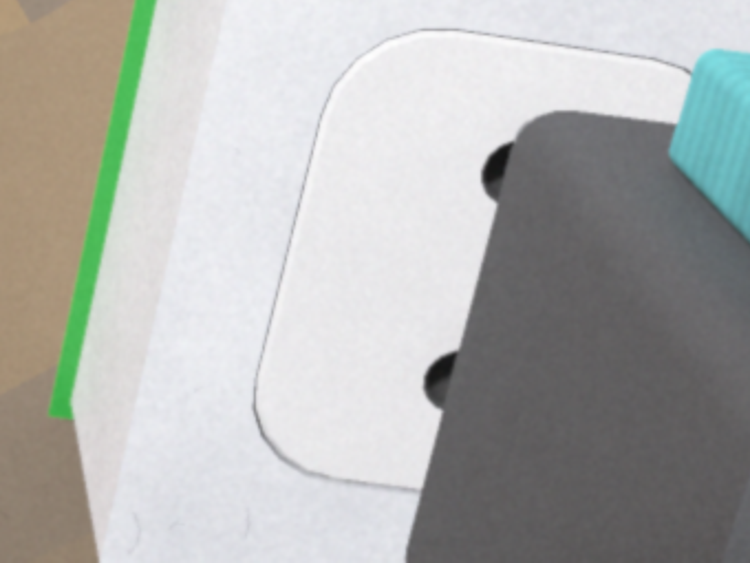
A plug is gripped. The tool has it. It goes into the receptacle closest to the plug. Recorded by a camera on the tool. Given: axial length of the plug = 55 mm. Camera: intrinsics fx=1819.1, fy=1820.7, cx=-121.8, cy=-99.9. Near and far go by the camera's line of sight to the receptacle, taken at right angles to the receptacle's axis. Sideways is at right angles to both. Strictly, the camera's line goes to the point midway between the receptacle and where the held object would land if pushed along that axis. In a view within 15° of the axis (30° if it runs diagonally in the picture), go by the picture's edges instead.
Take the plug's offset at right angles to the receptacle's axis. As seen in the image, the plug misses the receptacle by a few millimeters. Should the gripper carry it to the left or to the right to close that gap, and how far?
To the left, 3 mm
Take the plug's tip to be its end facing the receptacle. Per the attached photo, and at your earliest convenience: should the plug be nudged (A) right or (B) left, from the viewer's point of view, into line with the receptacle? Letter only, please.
B
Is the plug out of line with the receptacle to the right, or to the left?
right
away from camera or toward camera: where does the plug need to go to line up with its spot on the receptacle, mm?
away from camera, 2 mm
